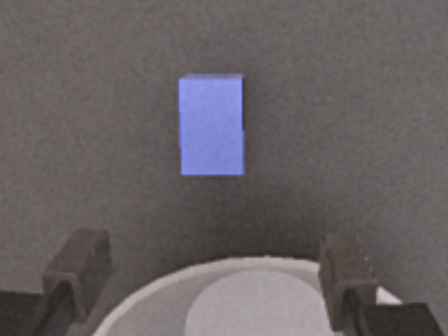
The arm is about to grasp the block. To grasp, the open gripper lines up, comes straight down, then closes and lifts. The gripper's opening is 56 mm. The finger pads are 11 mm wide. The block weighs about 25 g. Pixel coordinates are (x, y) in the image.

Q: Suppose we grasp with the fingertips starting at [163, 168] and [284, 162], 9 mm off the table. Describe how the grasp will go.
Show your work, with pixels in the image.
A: Way in: clear.
The fingers overlap it by 18 mm from their tips.
Width at the pads: 25 mm
Once gripped, the pads press on it head-on.
Weight: about 25 g
Center of mass: [213, 122], 20 mm horizontally from the middle of where it's gripped
The pads can hold that.
Answer: It's held firmly, and lifts cleanly.
